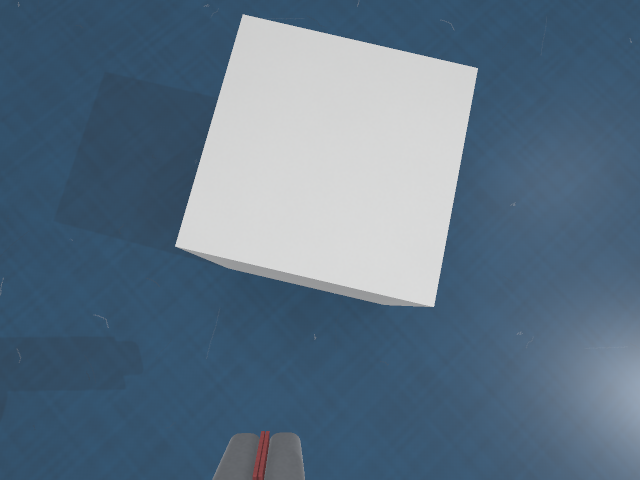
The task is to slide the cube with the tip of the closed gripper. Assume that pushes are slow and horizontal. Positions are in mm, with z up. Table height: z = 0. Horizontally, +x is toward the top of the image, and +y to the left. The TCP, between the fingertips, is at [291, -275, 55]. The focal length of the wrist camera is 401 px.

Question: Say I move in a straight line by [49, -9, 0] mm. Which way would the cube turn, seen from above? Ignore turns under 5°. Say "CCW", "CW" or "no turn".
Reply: no turn

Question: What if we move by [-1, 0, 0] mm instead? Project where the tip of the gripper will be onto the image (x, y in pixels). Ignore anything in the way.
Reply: [265, 456]
